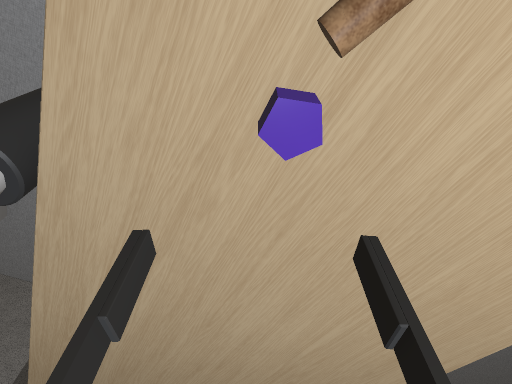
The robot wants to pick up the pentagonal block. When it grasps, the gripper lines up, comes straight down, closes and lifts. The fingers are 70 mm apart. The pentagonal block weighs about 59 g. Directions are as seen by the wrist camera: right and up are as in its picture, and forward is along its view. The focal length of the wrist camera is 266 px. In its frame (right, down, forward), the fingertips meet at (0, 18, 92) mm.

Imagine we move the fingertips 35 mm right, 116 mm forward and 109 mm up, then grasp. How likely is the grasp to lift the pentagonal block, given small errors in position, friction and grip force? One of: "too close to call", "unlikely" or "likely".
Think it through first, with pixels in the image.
Open fingertips: (255, 74) and (344, 76)
Their height above the table: 19 mm
Way in: clear.
Between the pads: nothing. They close 7 mm to the side of it.
Answer: unlikely

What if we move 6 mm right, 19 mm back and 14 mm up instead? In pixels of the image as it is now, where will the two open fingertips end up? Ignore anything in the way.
(147, 201) and (404, 208)

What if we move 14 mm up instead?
(153, 201) and (356, 207)

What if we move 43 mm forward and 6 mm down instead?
(186, 237) and (324, 241)
